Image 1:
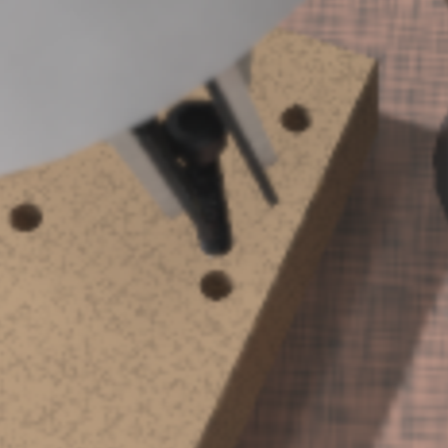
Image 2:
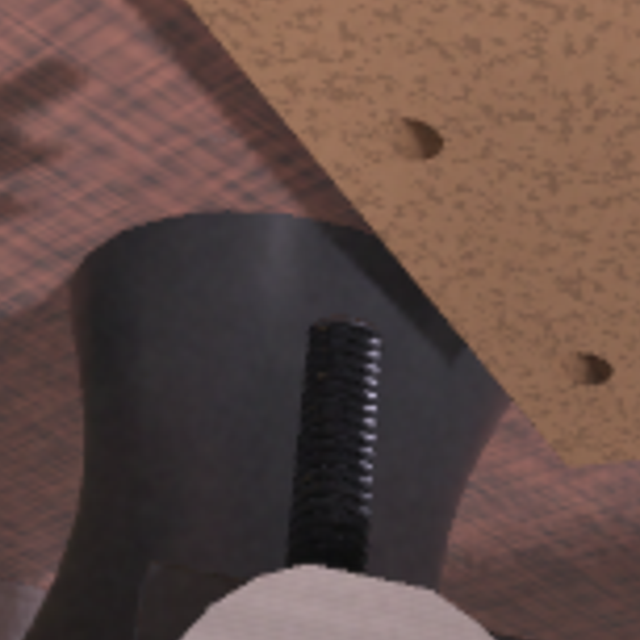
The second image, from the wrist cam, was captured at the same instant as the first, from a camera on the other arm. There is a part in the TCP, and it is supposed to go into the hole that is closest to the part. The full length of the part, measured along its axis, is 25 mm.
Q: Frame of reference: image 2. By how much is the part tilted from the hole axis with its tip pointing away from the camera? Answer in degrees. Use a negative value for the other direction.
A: -3
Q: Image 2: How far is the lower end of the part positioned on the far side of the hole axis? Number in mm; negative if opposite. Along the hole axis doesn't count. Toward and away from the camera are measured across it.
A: 0.4
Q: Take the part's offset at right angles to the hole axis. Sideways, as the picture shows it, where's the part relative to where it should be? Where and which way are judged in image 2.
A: Too far left
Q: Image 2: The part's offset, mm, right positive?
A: -2.4 mm
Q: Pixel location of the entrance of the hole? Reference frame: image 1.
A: (216, 285)
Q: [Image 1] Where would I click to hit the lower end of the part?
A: (216, 244)
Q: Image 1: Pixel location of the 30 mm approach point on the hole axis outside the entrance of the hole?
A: (189, 166)
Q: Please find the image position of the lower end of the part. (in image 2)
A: (345, 333)
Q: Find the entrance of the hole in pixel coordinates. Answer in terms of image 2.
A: (406, 140)
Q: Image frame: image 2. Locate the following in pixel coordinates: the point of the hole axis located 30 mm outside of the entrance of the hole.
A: (350, 610)
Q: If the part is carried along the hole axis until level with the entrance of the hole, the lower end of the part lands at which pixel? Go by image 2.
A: (373, 137)
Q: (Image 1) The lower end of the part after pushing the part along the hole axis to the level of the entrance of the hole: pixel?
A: (227, 295)
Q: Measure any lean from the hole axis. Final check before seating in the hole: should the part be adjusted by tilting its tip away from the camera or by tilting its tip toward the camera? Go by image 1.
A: It should be adjusted by tilting its tip 4° away from the camera.
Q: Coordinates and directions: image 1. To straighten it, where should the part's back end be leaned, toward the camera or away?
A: It should be leaned toward the camera.
